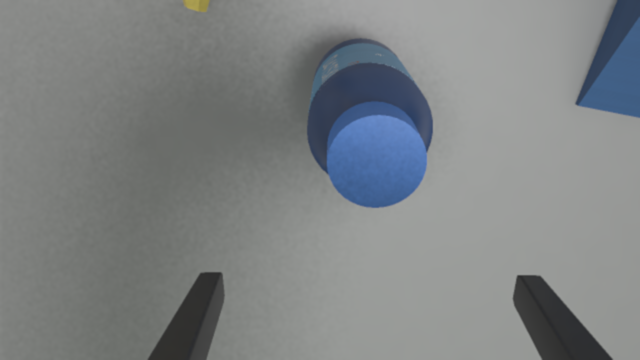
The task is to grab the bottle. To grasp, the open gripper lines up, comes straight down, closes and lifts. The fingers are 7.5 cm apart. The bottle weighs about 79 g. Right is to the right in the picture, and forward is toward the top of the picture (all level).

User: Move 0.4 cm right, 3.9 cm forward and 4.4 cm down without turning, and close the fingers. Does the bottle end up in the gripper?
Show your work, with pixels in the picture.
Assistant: Open fingertips: (255, 94) and (499, 94)
Their height above the table: 7.4 cm
Way in: clear.
The fingers overlap it by 2.1 cm from their tips.
They meet a corner or a slope.
That's too steep for friction to hold.
Answer: No

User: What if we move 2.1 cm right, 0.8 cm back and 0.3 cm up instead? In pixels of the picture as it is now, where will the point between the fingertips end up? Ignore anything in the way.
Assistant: (450, 318)

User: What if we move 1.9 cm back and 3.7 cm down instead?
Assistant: (358, 269)

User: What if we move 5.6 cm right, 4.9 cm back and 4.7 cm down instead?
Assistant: (501, 320)

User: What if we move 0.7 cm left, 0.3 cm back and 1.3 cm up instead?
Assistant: (341, 330)

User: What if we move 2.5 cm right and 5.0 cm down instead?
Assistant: (431, 201)

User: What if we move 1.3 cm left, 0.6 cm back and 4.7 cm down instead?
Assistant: (321, 218)
